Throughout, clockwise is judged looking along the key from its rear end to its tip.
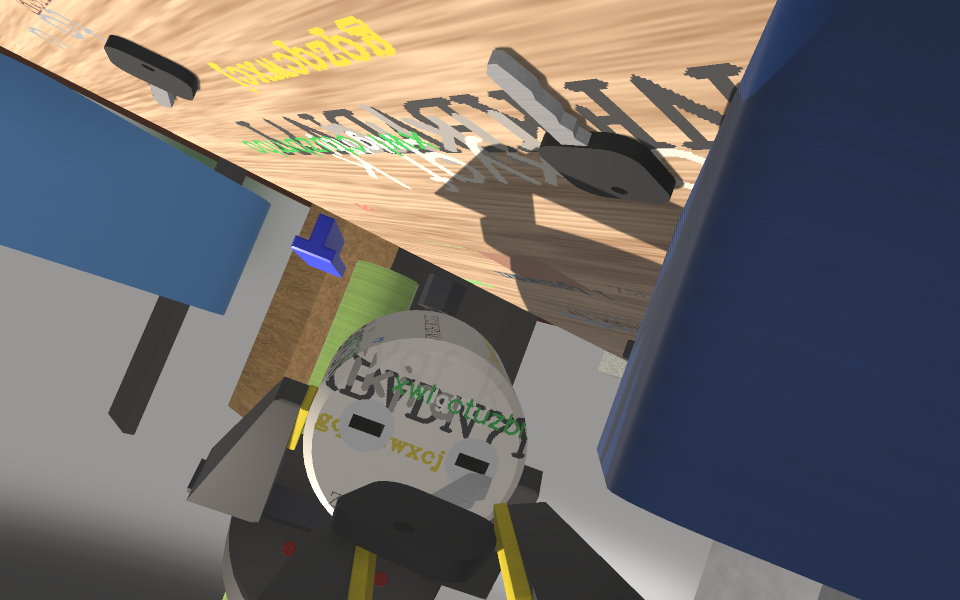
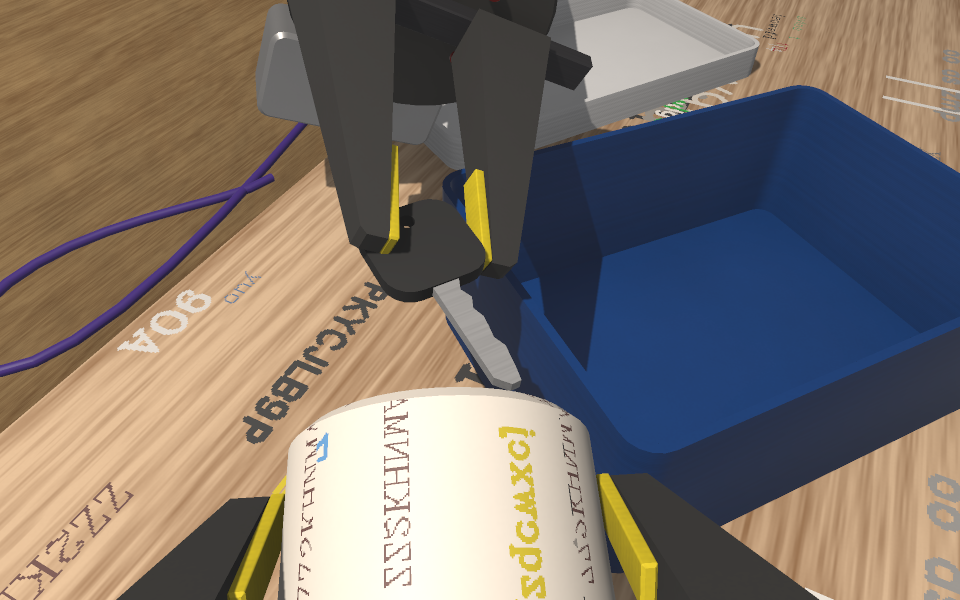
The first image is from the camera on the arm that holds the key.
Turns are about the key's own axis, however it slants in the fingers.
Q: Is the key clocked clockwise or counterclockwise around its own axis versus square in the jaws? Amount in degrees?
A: Clockwise, 22°
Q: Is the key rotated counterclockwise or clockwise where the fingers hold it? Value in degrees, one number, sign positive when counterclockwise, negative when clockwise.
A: -22
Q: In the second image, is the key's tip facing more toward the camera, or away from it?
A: Toward
